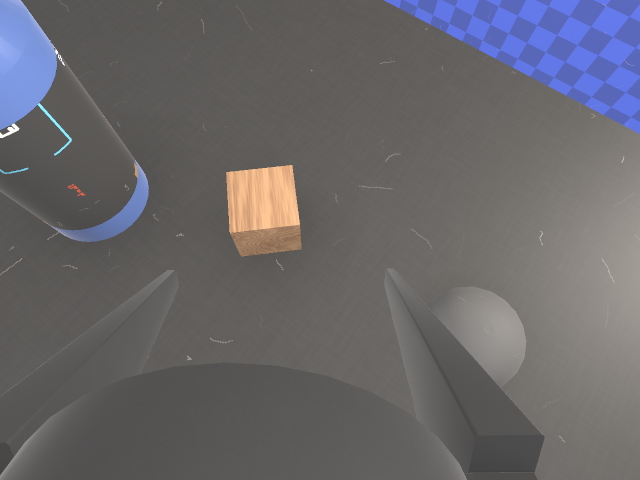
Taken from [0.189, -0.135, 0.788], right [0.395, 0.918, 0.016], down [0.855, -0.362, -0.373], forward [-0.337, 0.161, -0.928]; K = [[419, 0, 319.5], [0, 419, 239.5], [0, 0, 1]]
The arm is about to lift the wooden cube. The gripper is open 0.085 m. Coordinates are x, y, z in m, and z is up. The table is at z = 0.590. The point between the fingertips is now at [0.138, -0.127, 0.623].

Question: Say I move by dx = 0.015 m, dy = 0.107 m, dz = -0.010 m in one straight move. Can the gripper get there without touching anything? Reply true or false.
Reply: true
